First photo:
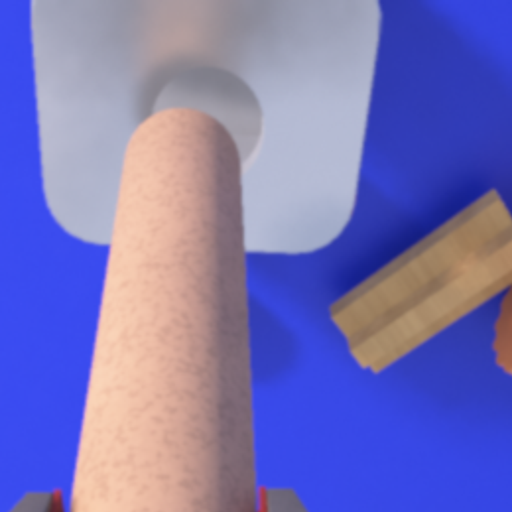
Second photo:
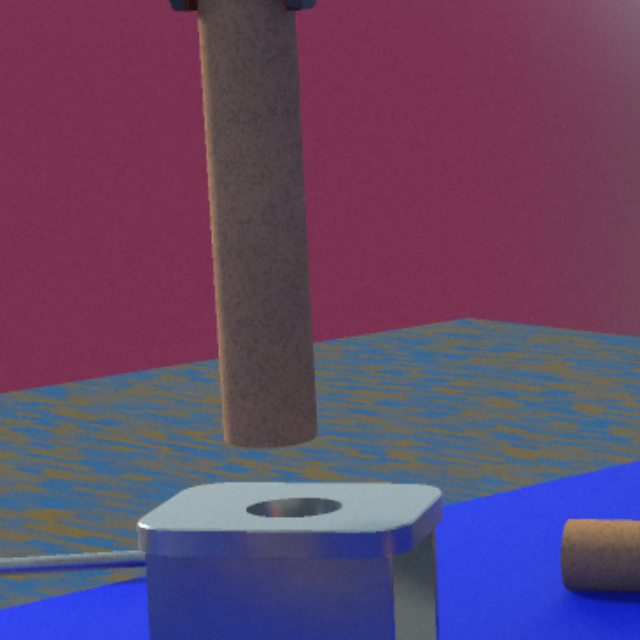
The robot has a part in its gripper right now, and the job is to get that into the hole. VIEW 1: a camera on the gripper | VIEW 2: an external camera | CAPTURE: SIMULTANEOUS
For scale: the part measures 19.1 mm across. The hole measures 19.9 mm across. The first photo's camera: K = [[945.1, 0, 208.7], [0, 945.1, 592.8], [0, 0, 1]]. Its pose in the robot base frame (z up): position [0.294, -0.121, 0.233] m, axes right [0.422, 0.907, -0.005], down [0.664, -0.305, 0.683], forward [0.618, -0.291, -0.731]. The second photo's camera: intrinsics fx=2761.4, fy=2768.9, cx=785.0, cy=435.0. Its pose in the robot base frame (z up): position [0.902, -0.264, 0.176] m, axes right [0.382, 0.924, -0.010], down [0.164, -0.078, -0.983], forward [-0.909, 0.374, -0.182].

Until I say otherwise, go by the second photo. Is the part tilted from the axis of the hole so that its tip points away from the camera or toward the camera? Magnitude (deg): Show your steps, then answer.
If it were straight, the part would be seen about 80° from end-on
It's seen about 76° from end-on
Its tail end leans 80 - 76 = 4° toward the camera, so its tip points away from the camera
Final answer: away, 4°

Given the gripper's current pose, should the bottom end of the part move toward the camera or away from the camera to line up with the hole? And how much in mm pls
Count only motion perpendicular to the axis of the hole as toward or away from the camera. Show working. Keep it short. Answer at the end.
The second photo: tip at (271, 436), hole at (294, 507)
The first photo: tip at (182, 169), hole at (207, 129)
Let g be the gap along the axis, d the offset away from the second photo's camera, and s the offset to the right in the second photo
s ≈ -4.2 mm
In the second photo it looks 14.8 mm out along the axis: 0.98 g + 0.2 d = 14.8
In the first photo it looks 5.9 mm out along the axis: 0.29 g - 0.93 d - 0.24 s = 5.9
Solving: g = 15.2 mm, d = -0.5 mm
Final answer: away, 0.5 mm

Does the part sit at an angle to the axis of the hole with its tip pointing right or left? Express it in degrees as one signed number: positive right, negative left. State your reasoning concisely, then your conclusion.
Tip at (271, 436)
50 mm back along its center line: (257, 196)
If it were straight, that would be at (260, 194)
The difference has a component of 3.2 px left
At about 5.01 px/mm, that's 3.2 / 5.01 = 0.6 mm
Its tail end leans asin(0.6 / 50) = 1° that way, so its tip points right
Final answer: 1
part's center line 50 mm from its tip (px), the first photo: (173, 333)
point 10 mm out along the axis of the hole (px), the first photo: (206, 149)
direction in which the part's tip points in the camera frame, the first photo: [0.00, -0.73, 0.69]
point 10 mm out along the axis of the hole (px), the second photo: (292, 460)
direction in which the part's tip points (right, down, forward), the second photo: [0.01, 0.97, 0.24]
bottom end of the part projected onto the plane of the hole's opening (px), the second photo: (274, 509)
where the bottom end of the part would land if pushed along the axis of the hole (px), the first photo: (184, 138)

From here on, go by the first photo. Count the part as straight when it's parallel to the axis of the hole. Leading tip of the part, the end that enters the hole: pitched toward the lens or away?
Toward the lens
